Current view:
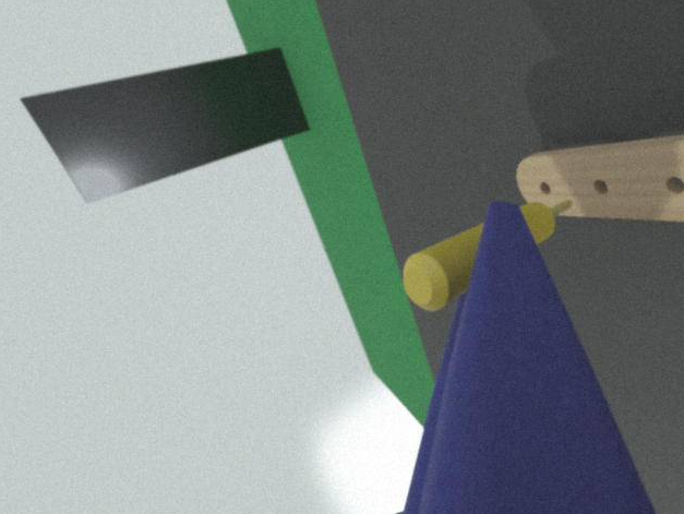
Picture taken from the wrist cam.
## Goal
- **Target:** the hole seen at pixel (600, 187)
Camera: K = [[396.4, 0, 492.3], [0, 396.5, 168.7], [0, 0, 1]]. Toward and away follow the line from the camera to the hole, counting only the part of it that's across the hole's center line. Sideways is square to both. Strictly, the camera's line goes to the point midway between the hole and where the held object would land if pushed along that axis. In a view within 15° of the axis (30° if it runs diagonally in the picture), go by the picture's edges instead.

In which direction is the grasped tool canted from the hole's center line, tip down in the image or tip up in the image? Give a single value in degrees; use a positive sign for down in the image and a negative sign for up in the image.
3

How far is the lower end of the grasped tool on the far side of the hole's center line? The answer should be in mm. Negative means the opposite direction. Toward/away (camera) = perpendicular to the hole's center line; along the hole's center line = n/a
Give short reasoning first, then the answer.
Tip at [572, 201], hole at [600, 187]
Gap along the axis ≈ 3.7 mm
Pushed straight in, it lands at [579, 196]
Its miss has a component of 22.7 px farther from the camera
Scale that way ≈ 2.24 px/mm
Offset = 22.7 / 2.24 = 10.1 mm
Answer: 10.1

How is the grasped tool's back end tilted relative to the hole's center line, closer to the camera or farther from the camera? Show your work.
If it were straight, the grasped tool would be seen about 46° from end-on
It's seen about 25° from end-on
Its back end leans 46 - 25 = 21° closer to the camera, so its tip points farther from the camera
Answer: closer
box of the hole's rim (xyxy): [593, 179, 607, 194]
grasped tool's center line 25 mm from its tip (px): [539, 219]
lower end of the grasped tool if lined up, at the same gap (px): [594, 192]
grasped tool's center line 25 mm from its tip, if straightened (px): [522, 238]
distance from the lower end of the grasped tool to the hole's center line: 10.3 mm
